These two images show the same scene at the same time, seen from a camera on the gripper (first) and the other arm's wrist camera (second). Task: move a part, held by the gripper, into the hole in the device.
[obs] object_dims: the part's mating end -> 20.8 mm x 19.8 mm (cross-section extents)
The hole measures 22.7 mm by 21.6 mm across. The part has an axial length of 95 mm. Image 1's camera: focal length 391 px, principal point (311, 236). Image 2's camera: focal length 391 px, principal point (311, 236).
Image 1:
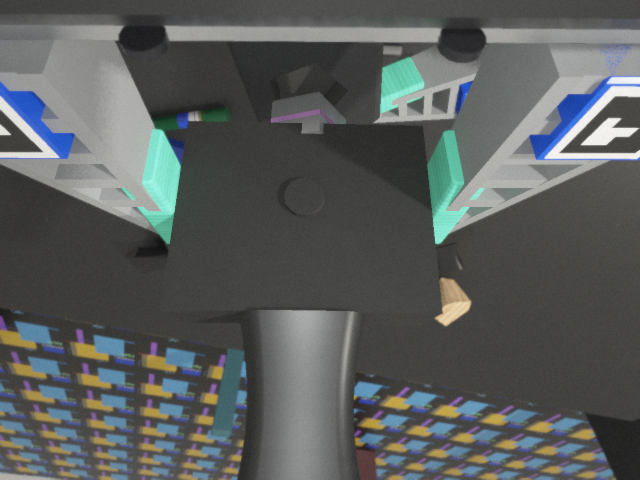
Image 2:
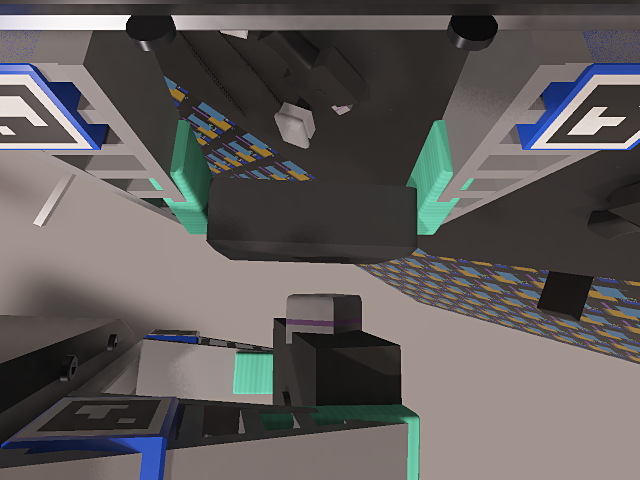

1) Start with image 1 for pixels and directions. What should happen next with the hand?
Twist the part 8° counterclockwise, as seen from its rear end. Shift the part 2 mm away from the camera. Then slide it straight in.
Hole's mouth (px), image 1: (307, 94)
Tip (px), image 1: (306, 116)
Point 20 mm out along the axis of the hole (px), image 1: (307, 152)
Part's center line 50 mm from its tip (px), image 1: (302, 296)
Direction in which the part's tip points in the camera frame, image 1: [0.01, -0.94, 0.35]
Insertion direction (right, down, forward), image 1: [-0.01, -0.92, 0.38]
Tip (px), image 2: (321, 295)
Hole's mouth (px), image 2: (331, 259)
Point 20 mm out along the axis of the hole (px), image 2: (329, 333)
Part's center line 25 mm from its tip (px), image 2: (321, 389)
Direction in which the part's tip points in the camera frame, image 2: [0.00, -0.99, 0.10]
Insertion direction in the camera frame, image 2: [0.03, -0.99, 0.13]
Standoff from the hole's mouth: 10 mm
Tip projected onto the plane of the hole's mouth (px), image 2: (322, 259)
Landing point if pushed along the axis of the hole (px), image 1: (306, 88)
